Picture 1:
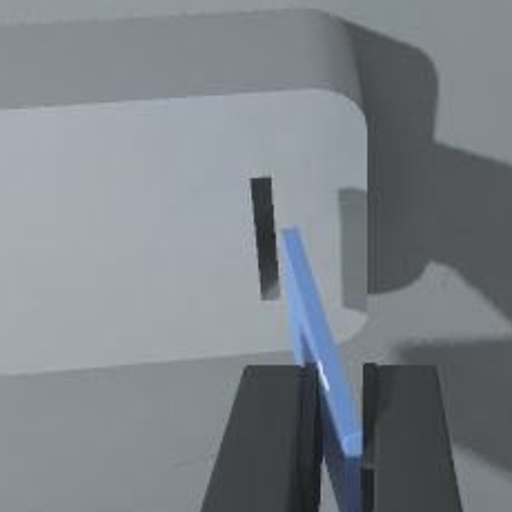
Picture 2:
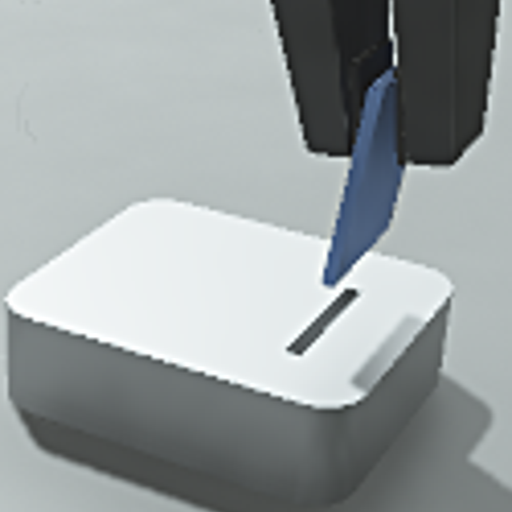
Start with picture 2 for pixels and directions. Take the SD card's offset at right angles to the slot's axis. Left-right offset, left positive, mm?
-3.8 mm
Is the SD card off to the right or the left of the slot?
It's off to the right.
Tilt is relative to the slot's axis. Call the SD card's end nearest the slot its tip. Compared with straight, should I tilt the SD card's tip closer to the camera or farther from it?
Closer to the camera.
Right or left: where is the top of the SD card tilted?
right
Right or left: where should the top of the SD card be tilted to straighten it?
left
